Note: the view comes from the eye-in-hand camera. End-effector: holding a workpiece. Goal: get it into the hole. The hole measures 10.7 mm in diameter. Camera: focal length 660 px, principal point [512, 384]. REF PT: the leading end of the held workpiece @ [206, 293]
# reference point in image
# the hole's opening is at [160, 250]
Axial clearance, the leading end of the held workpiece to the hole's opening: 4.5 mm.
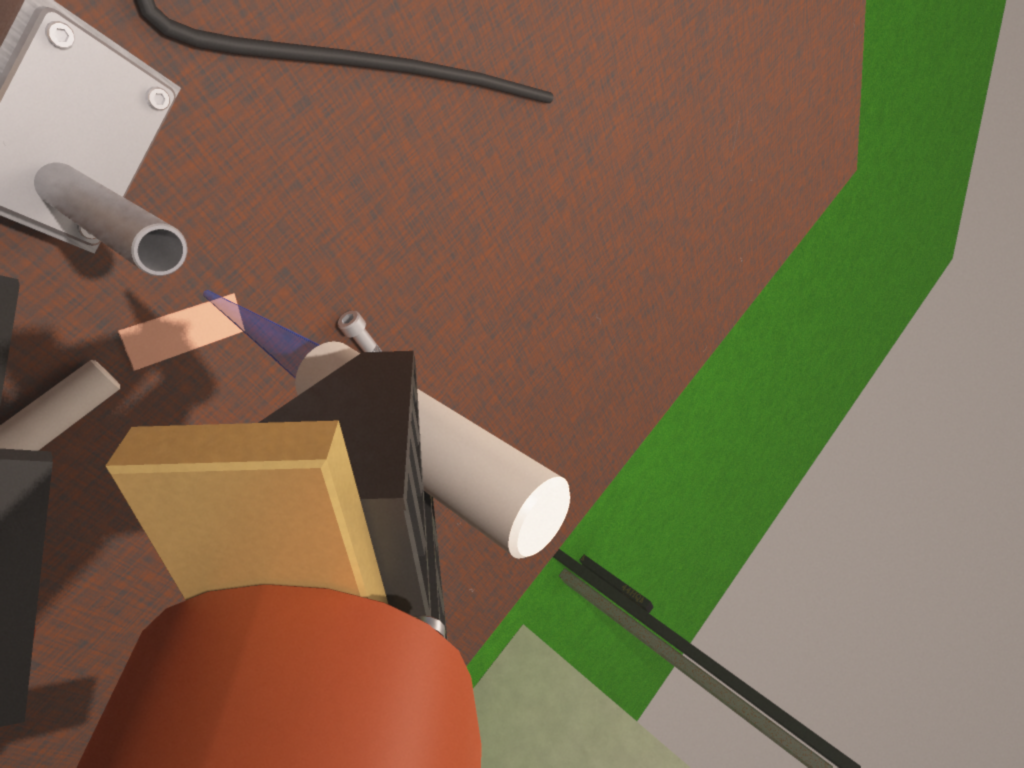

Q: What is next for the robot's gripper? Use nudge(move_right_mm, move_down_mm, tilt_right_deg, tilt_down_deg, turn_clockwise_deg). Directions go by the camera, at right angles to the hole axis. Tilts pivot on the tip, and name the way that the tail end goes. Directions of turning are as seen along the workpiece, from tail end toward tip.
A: nudge(-5.9, -12.5, 0, 0, 0)
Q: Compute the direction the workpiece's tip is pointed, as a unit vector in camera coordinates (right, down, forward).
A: [-0.73, -0.40, 0.55]
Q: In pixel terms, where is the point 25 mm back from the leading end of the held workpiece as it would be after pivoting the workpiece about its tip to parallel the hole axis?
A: [257, 327]
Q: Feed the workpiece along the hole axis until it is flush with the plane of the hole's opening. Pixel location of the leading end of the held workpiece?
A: [198, 288]
